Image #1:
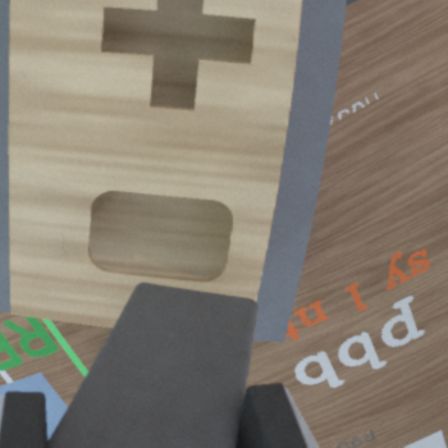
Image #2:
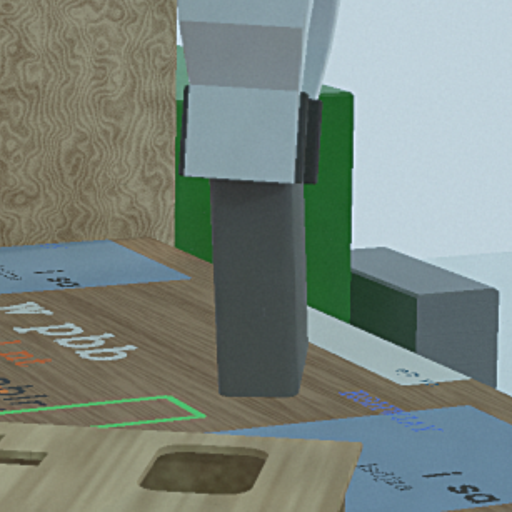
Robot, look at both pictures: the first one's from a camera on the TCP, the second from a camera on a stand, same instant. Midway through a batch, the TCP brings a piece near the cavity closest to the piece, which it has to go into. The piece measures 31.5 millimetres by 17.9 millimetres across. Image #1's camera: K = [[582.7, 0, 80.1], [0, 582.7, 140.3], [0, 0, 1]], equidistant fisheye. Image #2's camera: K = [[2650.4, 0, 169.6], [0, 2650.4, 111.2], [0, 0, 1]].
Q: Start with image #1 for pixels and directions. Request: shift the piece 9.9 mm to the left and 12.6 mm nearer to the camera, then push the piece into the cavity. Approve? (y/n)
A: No. Swing the piece's tail end 9.8° to the right and 2.3° further from the camera, pivoting on its tip. Turn it 2.1° clockwise, as seen from its tail end. Then make that move, and push it straight in.
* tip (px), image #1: [193, 320]
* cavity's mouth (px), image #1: [159, 237]
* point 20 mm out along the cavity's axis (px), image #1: [155, 275]
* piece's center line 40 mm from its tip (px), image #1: [156, 425]
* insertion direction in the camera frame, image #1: [0.17, -0.30, 0.94]
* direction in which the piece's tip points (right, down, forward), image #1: [0.34, -0.26, 0.91]
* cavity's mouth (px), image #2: [203, 468]
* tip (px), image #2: [264, 368]
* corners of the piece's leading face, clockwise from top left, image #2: [232, 341], [309, 342], [297, 397], [216, 396]
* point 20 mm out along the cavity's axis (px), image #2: [204, 381]
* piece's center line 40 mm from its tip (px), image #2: [258, 202]
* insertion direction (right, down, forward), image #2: [-0.01, 0.99, 0.14]
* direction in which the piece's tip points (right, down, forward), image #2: [0.04, 0.95, 0.30]
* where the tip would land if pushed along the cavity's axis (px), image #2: [262, 458]
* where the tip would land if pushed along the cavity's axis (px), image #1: [193, 278]

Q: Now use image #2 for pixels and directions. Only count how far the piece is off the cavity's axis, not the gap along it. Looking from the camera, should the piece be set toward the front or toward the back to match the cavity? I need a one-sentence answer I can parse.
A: It should be set toward the front.

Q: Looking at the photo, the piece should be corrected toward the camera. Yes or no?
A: Yes
